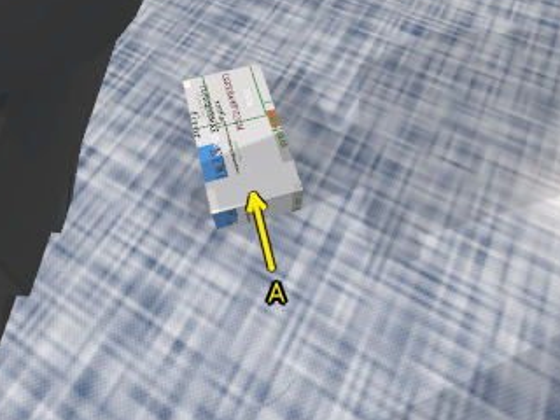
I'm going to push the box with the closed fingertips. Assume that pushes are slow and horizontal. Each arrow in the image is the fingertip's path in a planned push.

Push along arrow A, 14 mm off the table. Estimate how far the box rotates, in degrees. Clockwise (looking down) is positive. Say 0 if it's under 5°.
0
